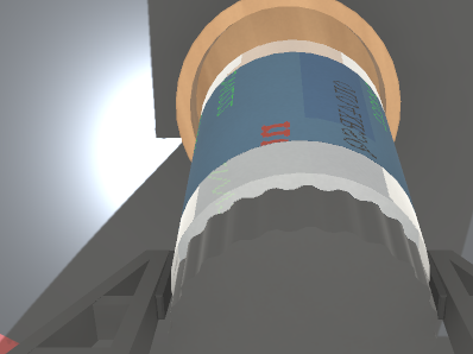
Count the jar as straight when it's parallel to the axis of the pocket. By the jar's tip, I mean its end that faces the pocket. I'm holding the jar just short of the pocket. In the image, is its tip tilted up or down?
Up

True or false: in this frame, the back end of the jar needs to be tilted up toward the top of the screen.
True

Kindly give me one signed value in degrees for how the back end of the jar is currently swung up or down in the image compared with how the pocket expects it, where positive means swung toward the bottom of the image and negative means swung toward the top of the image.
+15°

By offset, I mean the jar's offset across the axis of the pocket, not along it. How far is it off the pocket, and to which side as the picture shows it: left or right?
1 mm to the right

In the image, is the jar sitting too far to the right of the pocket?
Yes

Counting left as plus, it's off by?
-1 mm

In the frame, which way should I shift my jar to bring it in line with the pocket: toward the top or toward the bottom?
top
